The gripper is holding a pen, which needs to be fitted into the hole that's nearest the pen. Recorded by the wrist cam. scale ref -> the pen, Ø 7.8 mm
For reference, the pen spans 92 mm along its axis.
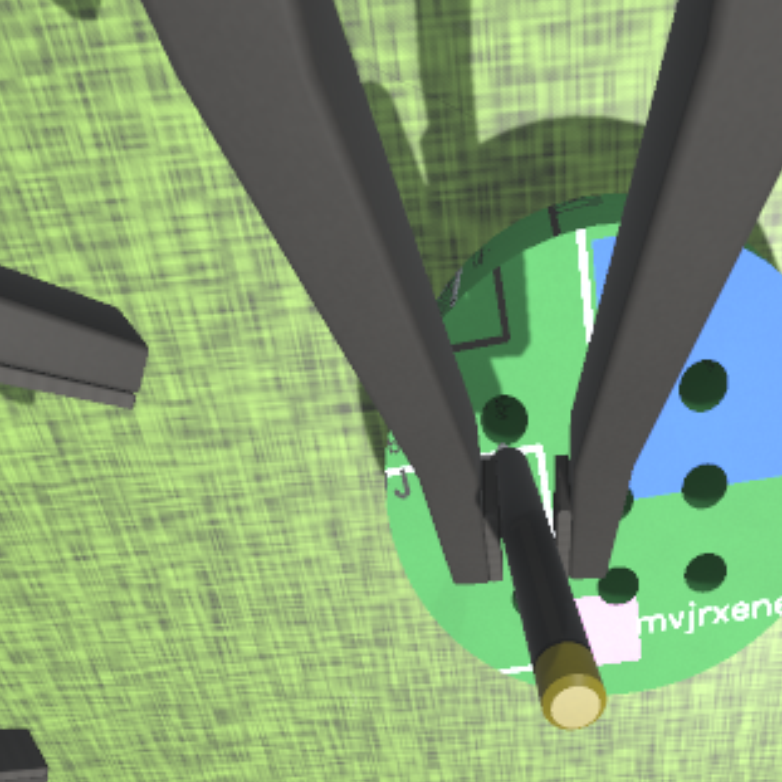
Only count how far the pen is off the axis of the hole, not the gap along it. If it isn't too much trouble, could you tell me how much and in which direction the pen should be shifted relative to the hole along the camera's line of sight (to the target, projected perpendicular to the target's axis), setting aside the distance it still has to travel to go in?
2.1 mm toward the camera
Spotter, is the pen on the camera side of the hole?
No
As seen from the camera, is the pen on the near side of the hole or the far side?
far
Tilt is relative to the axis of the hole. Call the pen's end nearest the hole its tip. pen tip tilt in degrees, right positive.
-6
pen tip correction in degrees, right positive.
6
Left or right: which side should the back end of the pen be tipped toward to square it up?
Left
